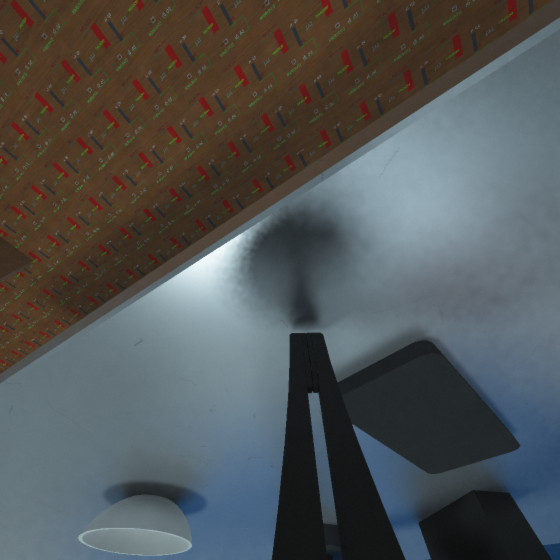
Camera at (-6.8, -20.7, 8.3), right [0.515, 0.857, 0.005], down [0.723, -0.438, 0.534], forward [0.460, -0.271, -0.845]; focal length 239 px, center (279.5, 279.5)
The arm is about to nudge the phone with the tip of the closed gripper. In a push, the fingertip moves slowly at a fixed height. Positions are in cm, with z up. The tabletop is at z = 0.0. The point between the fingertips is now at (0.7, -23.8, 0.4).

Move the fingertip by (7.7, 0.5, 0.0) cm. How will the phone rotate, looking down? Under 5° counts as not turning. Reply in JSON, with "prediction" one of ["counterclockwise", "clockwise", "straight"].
{"prediction": "counterclockwise"}
